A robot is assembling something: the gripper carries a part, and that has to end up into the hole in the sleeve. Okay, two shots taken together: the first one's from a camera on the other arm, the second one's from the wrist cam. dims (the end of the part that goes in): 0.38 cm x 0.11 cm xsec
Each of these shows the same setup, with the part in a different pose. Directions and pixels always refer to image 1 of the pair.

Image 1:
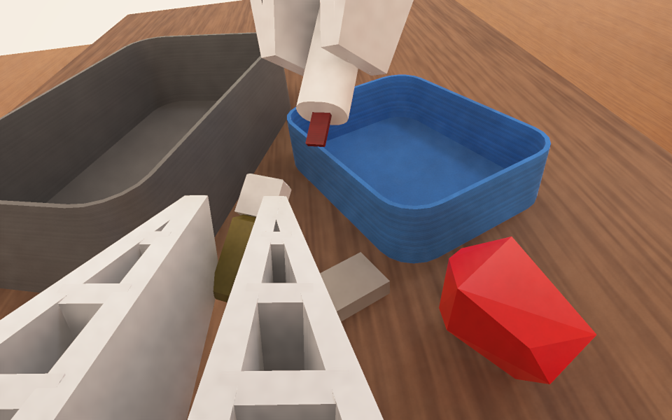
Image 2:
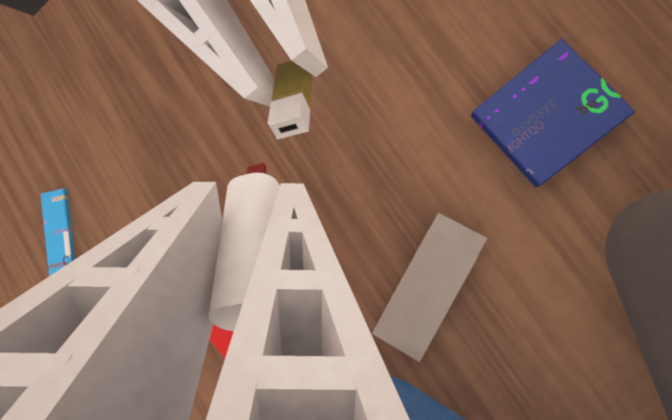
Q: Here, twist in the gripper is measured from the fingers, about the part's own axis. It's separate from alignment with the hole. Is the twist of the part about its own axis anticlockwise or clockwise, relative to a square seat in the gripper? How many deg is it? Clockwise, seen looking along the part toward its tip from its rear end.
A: 16° anticlockwise
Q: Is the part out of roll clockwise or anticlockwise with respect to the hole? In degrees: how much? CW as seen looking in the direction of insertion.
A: 4° clockwise
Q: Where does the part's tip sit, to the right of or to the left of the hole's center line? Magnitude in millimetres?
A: 6 mm right
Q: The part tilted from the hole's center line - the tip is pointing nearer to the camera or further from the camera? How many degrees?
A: 1° nearer
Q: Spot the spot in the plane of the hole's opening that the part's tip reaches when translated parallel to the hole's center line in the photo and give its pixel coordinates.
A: (302, 187)

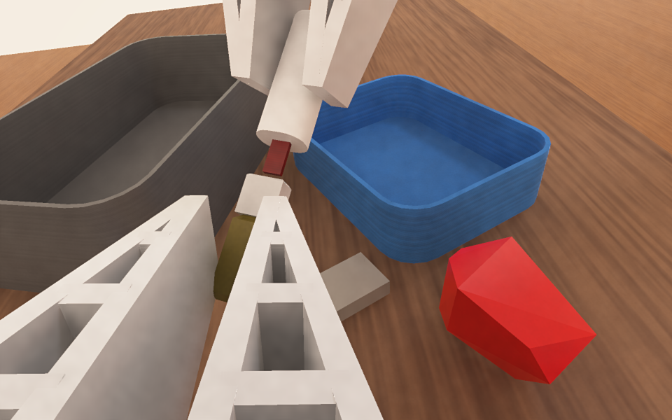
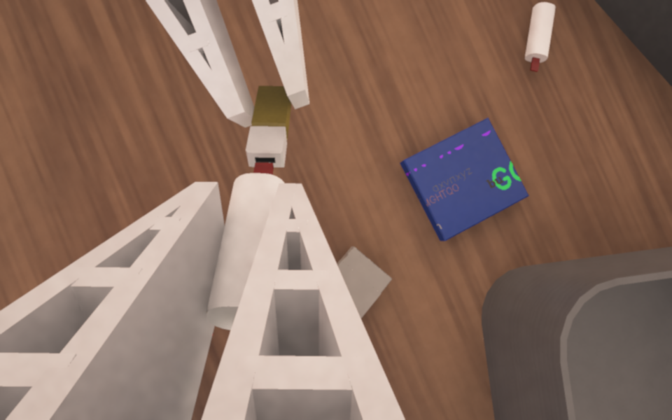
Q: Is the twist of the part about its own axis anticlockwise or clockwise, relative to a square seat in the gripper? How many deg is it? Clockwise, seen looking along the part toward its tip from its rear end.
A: 0°
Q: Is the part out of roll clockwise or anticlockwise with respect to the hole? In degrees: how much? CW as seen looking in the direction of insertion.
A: 0°
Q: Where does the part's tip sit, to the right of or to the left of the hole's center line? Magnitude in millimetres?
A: 0 mm
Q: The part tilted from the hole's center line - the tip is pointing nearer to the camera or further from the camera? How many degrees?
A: 0°
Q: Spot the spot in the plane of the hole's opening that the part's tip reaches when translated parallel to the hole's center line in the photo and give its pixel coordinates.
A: (270, 180)

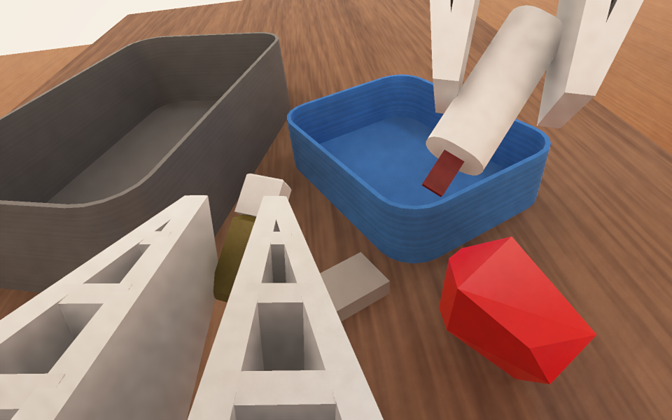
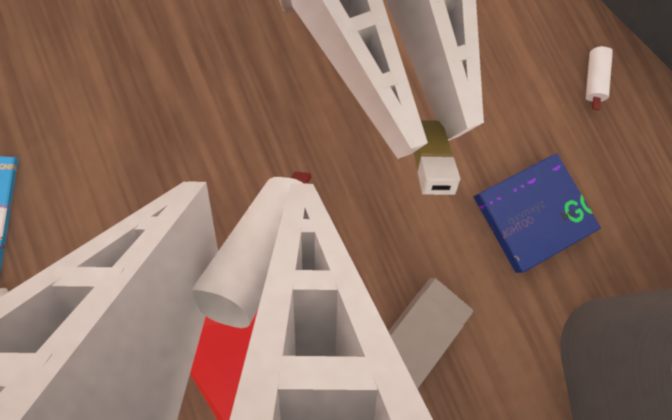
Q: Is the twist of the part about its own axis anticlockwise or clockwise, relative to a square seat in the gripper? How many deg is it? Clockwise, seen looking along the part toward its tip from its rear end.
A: 12° anticlockwise
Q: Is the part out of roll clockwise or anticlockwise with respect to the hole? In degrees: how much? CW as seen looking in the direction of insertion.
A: 12° anticlockwise
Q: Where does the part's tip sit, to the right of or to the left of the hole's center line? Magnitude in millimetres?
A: 28 mm right
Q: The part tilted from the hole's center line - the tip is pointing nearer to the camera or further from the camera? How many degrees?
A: 5° further
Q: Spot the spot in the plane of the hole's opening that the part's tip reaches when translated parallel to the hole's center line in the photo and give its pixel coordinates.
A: (429, 202)
